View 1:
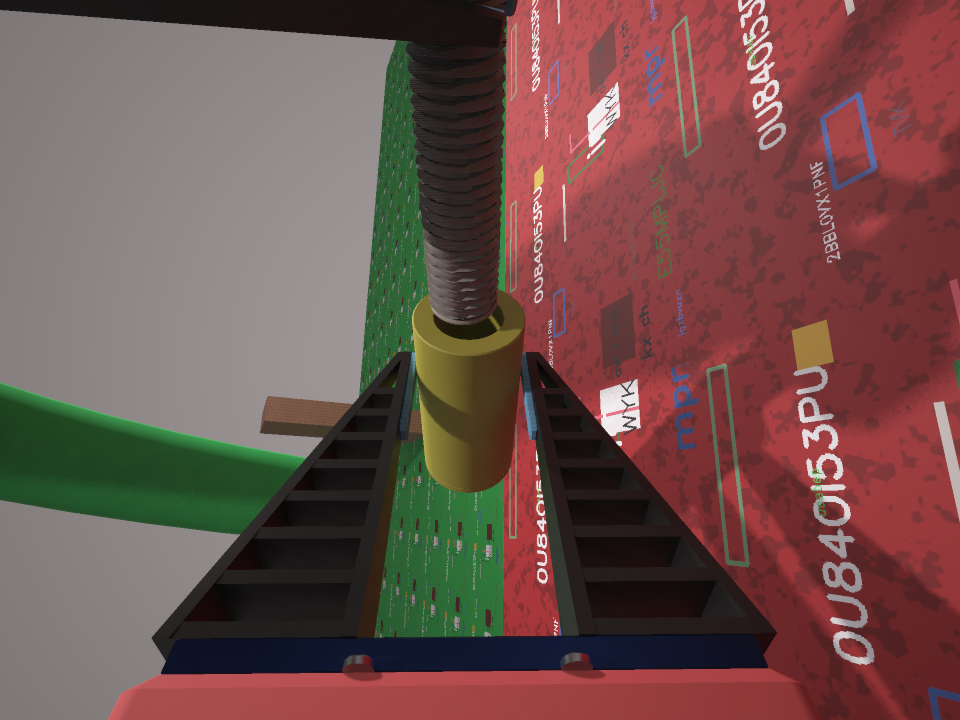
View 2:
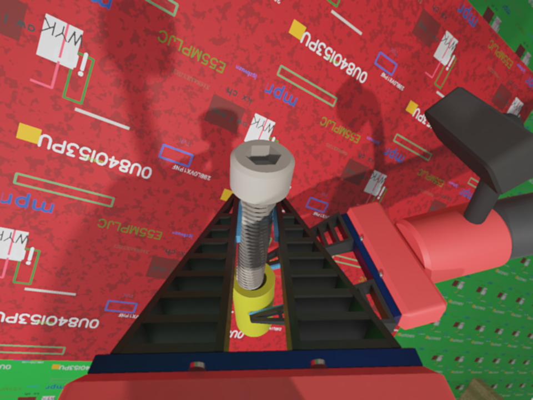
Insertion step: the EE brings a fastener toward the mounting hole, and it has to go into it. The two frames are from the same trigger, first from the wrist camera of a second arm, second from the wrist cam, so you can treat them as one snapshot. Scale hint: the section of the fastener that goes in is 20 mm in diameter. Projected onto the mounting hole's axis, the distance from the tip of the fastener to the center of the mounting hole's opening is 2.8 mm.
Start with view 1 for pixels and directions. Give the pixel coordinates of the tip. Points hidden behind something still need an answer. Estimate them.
(463, 302)
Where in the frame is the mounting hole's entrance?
(468, 316)
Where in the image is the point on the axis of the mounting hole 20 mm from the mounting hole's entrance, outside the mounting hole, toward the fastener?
(469, 256)
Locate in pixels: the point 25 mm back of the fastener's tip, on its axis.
(461, 229)
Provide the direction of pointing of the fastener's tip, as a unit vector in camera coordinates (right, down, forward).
[0.00, 0.66, 0.75]
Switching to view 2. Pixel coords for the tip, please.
(249, 278)
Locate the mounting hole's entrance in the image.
(253, 277)
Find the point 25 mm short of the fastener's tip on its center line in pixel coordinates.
(252, 258)
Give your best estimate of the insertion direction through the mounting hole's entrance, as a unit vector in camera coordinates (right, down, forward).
[-0.01, 0.72, 0.69]
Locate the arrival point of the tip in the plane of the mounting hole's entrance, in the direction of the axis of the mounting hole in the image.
(249, 280)
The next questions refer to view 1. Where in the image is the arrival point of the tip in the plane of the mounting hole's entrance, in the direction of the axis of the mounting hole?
(463, 310)
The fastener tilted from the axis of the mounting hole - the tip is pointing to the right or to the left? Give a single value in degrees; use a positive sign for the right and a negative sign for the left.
1
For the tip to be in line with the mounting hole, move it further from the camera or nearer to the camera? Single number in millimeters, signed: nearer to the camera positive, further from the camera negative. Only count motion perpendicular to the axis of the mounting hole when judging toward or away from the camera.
3
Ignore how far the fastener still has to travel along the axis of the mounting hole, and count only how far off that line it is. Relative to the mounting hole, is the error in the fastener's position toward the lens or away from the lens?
Away from the lens
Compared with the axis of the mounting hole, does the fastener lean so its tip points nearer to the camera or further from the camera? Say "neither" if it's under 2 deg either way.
Further
